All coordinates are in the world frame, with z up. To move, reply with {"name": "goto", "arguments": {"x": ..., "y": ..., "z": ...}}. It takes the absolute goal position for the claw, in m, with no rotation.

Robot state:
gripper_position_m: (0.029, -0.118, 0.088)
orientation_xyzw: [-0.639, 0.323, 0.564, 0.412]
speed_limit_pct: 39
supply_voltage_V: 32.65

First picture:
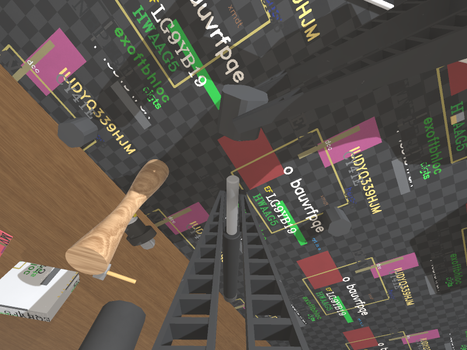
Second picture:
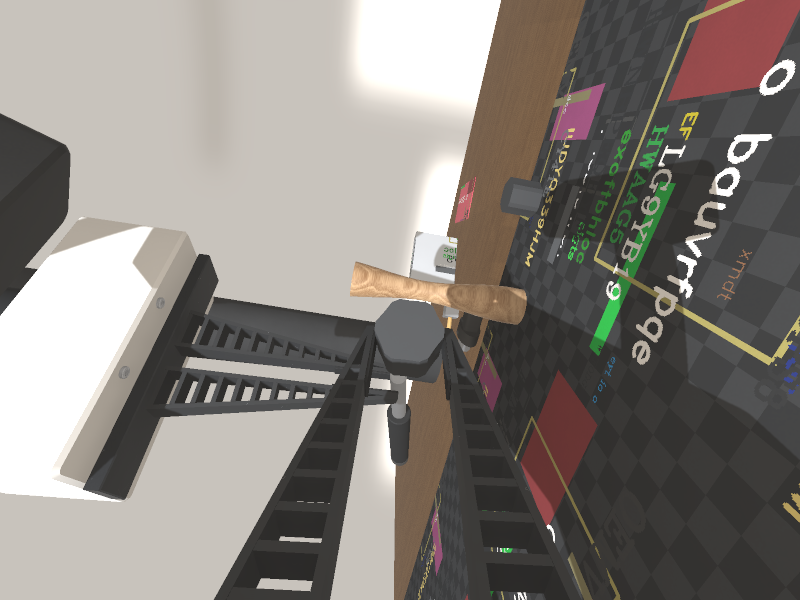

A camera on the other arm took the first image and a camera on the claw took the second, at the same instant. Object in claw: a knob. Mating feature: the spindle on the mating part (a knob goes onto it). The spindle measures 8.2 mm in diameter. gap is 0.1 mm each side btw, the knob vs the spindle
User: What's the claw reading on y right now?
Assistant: -0.118 m

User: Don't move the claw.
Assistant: {"name": "goto", "arguments": {"x": 0.029, "y": -0.118, "z": 0.088}}
